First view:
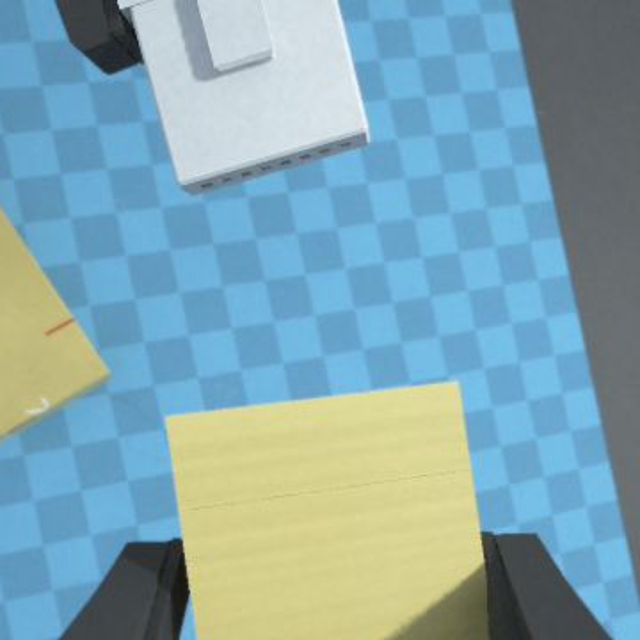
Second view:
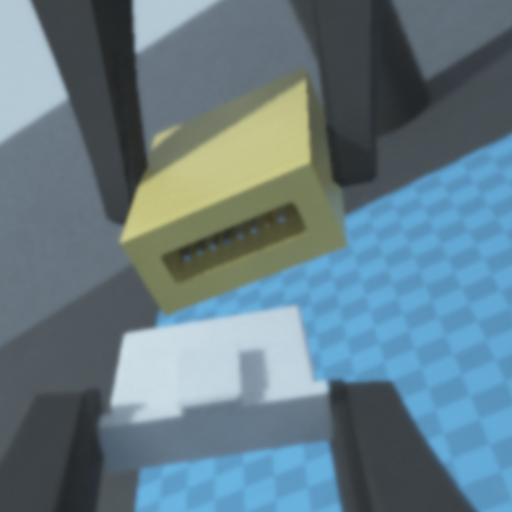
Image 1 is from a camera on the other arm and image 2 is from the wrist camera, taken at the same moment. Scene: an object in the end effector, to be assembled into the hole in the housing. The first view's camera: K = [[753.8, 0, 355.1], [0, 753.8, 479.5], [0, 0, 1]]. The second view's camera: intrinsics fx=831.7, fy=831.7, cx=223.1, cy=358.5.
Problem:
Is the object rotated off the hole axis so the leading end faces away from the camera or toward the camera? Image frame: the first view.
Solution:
away
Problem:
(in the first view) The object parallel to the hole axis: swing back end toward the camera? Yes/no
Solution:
no
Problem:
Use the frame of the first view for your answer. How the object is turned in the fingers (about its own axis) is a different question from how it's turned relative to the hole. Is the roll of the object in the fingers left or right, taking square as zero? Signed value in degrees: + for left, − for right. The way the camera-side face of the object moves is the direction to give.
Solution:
-8
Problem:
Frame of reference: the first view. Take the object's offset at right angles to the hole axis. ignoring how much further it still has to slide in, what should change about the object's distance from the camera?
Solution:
make it farther
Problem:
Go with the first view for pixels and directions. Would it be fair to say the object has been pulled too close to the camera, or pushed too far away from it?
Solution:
pulled
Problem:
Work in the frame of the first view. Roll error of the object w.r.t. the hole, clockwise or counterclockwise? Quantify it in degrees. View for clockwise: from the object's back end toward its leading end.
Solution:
clockwise, 16°
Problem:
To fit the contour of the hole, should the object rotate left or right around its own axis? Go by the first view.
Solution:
right
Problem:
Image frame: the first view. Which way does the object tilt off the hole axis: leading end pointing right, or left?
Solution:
right
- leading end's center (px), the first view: (275, 165)
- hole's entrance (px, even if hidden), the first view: (308, 406)
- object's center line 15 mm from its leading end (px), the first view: (234, 7)
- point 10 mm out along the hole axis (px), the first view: (294, 307)
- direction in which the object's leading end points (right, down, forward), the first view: [0.25, 0.96, 0.10]
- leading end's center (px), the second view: (214, 336)
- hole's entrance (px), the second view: (233, 244)
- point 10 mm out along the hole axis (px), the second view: (228, 284)
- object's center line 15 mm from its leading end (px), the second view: (215, 412)
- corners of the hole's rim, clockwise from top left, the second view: (159, 256), (293, 200), (309, 232), (176, 285)
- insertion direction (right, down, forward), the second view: [0.06, -0.60, 0.80]
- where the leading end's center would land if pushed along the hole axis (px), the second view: (227, 233)
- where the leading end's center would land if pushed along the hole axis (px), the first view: (310, 404)
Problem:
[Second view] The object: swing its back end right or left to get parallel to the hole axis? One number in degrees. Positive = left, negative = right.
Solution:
4
